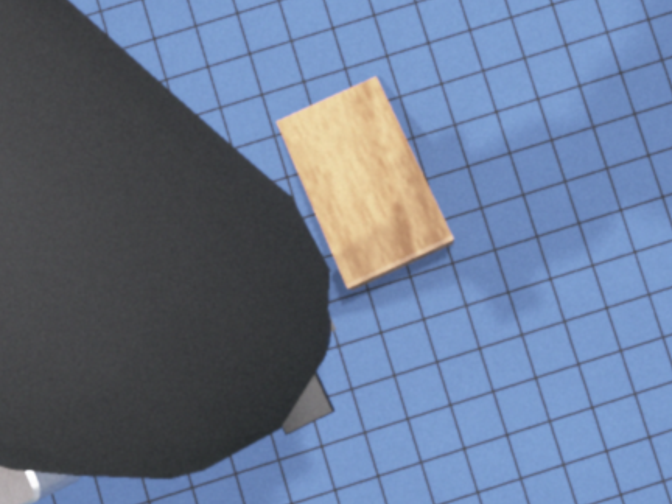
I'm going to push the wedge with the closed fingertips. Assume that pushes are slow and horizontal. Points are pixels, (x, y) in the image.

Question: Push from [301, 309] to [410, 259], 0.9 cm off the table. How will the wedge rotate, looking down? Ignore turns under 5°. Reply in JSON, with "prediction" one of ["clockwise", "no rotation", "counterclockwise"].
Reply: {"prediction": "counterclockwise"}
